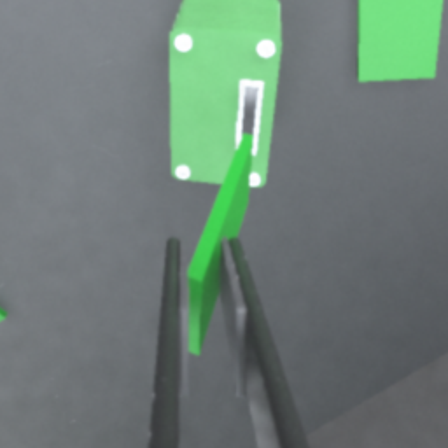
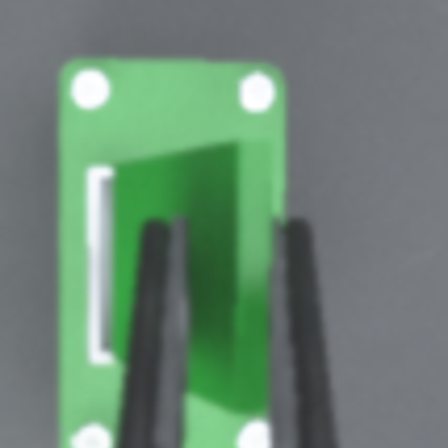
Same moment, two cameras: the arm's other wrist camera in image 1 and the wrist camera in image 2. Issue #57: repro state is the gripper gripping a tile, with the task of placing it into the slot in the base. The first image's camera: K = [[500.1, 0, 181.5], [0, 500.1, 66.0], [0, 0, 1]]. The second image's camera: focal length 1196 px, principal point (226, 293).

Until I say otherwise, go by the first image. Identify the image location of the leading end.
(245, 169)
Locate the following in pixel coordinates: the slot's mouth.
(248, 120)
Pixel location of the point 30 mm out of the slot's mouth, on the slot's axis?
(245, 171)
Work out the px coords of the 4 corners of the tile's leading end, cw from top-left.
(242, 132), (254, 135), (248, 202), (237, 199)
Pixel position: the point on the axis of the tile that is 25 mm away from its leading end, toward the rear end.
(227, 219)
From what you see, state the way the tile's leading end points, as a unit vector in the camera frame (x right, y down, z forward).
[0.33, -0.47, 0.82]
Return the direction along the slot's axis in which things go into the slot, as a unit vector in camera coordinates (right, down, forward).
[0.15, -0.51, 0.85]
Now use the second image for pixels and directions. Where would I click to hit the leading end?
(123, 262)
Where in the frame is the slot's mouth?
(113, 265)
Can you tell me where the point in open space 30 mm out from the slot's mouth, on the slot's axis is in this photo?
(123, 268)
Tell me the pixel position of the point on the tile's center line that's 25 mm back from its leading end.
(167, 267)
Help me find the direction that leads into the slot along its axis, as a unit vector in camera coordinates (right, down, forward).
[-0.15, -0.04, 0.99]
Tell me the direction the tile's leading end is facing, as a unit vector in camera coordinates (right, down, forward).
[-0.33, -0.05, 0.94]
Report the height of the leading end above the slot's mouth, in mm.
28.0
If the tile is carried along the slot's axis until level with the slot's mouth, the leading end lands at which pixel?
(113, 259)
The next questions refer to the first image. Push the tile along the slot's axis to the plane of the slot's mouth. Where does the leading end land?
(248, 122)
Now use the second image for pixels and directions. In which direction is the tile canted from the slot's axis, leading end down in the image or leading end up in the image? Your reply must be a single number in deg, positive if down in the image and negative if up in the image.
-1
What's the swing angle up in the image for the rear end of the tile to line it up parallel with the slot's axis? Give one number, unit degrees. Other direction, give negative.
1
